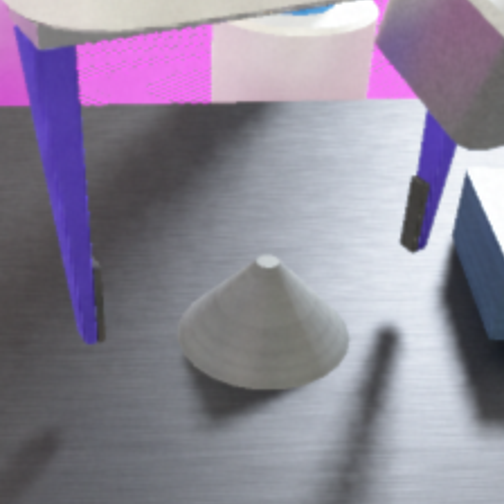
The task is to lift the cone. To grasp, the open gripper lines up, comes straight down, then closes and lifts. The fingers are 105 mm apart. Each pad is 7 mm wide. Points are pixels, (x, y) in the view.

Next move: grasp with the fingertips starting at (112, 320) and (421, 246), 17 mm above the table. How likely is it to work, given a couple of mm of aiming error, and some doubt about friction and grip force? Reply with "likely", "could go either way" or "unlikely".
unlikely
